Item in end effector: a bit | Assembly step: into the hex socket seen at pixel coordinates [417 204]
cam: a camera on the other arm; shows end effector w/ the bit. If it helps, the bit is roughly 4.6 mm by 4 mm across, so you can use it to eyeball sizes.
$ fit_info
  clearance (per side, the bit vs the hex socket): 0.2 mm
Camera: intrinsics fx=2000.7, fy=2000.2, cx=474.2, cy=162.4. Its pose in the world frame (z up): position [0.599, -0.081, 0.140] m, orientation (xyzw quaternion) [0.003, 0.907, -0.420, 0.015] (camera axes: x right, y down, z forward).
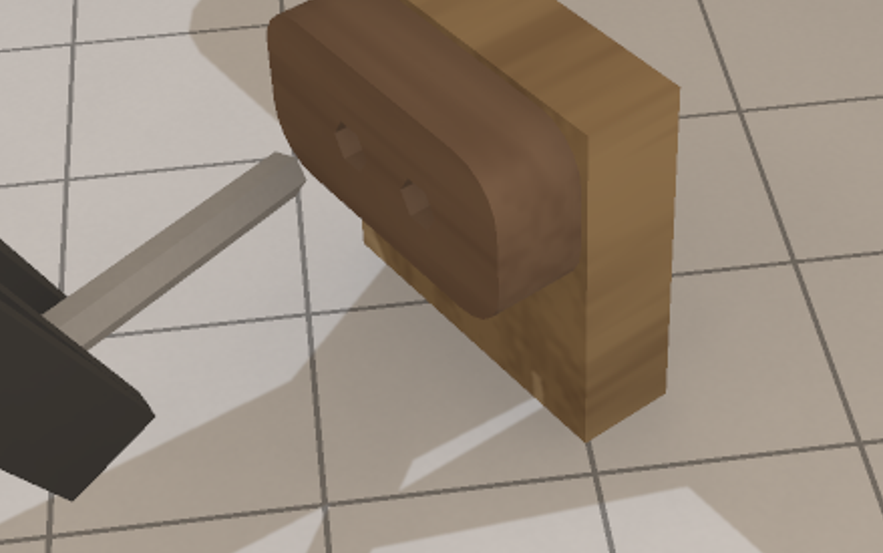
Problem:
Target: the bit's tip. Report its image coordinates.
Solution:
(287, 172)
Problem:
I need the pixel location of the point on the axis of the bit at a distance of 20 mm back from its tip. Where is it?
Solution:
(159, 264)
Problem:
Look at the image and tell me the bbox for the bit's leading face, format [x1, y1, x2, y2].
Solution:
[267, 151, 307, 193]
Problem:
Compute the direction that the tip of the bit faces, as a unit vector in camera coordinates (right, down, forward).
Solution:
[0.47, -0.39, 0.79]
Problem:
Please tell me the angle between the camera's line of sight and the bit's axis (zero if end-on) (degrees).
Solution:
42.1
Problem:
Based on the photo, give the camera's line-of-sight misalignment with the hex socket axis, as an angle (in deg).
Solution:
65.1
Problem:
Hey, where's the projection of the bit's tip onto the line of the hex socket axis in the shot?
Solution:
(399, 214)
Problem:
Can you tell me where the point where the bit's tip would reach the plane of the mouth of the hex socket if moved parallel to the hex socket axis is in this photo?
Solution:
(304, 164)
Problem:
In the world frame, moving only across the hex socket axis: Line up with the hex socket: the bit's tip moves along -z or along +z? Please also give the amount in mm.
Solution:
8 mm +z
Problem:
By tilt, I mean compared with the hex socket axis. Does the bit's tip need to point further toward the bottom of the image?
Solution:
Yes
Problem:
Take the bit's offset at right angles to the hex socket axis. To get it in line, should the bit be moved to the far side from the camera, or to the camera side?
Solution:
To the camera side, 18 mm.
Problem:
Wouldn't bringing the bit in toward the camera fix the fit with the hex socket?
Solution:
Yes
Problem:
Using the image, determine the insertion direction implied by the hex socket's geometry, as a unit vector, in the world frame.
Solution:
[-0.79, -0.62, 0.00]
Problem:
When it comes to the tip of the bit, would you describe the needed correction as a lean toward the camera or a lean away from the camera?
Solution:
Toward
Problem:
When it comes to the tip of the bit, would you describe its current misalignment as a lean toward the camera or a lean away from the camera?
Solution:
Away
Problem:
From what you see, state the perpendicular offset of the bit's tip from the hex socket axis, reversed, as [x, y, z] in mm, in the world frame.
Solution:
[-11.4, 14.5, 7.5]
